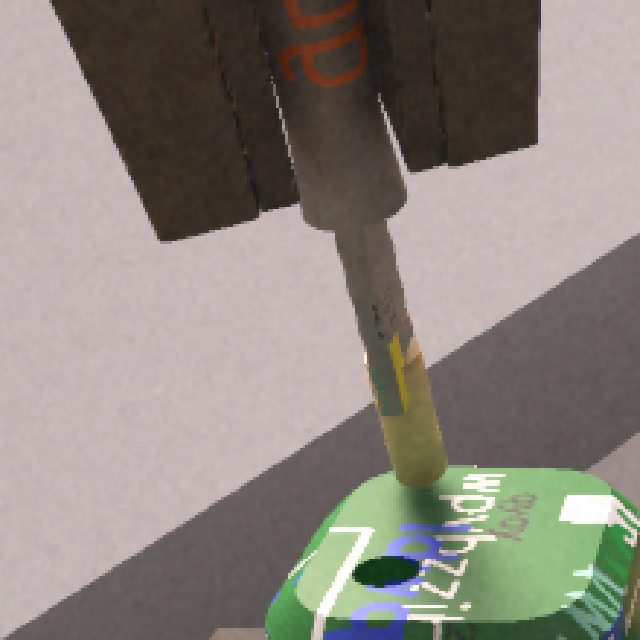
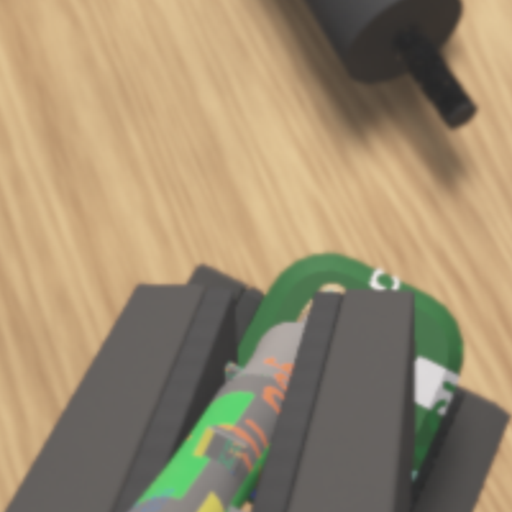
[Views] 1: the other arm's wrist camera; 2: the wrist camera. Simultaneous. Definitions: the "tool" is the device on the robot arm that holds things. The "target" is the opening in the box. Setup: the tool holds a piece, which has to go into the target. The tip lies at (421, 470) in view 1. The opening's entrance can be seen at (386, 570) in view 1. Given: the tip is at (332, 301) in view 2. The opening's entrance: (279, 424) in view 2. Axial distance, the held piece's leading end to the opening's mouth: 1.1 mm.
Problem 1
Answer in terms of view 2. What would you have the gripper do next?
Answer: Swing the piece's back end 11 degrees right and 14 degrees toward the top of the picture, pivoting on its tip. Shift the piece 4.7 mm left and 11.9 mm toward the bottom of the picture. Then slide it straight in.

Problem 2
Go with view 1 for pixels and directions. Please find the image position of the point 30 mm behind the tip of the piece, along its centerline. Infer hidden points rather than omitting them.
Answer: (329, 100)

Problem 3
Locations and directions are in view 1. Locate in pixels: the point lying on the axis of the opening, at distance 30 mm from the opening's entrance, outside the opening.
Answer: (359, 110)

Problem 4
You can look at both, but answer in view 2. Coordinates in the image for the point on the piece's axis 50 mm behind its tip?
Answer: (219, 466)

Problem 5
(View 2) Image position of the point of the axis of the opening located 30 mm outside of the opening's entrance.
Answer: (285, 445)

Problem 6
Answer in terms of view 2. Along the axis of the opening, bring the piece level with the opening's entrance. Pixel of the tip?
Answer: (332, 302)

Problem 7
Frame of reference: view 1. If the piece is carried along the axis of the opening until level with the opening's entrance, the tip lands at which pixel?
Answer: (422, 485)
